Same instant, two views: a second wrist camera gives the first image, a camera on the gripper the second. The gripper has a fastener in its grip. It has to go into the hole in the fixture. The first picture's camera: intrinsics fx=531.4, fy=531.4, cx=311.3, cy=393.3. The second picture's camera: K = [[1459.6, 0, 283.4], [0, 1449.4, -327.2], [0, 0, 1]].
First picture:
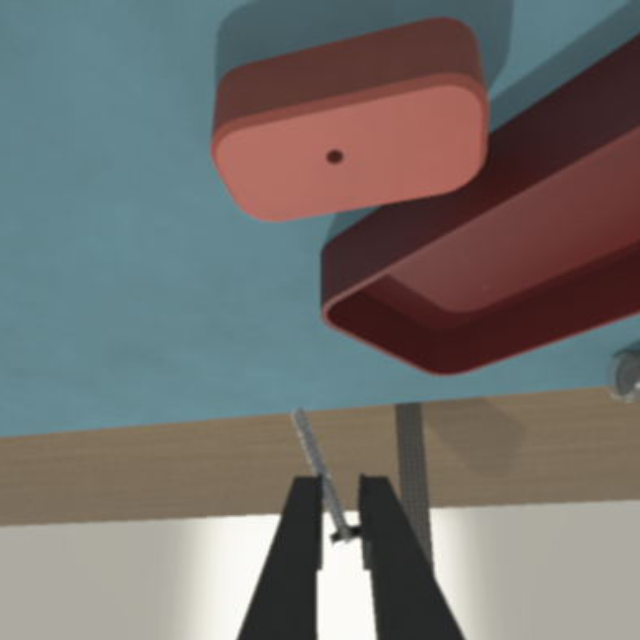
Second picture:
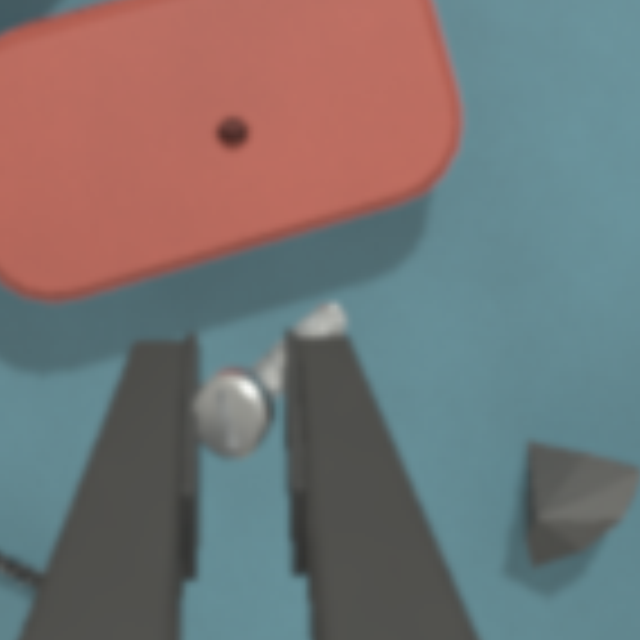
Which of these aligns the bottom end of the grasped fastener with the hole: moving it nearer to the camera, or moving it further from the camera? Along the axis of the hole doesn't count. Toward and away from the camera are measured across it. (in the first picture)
Further

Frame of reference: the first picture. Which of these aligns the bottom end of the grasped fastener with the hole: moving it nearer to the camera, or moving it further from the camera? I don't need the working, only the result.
Further

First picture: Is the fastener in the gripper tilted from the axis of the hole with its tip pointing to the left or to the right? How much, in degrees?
Left, 20°

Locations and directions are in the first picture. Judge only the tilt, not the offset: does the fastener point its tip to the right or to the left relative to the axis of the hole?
Left

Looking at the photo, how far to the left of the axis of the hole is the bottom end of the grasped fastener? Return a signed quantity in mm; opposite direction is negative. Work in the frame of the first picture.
8.5

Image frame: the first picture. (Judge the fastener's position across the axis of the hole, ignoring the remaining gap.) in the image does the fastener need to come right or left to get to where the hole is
right
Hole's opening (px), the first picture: x=334, y=157
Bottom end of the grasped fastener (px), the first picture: x=297, y=411
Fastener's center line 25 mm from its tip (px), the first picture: x=345, y=535
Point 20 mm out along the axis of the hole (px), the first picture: x=336, y=219
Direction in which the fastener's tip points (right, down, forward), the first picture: [-0.34, -0.87, 0.36]
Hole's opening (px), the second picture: x=232, y=133
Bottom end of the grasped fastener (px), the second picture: x=330, y=319
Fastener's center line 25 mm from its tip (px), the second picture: x=232, y=412
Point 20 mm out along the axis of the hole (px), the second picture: x=232, y=157
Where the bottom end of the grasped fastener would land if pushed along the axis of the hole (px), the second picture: x=296, y=178
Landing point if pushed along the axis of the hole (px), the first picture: x=300, y=137
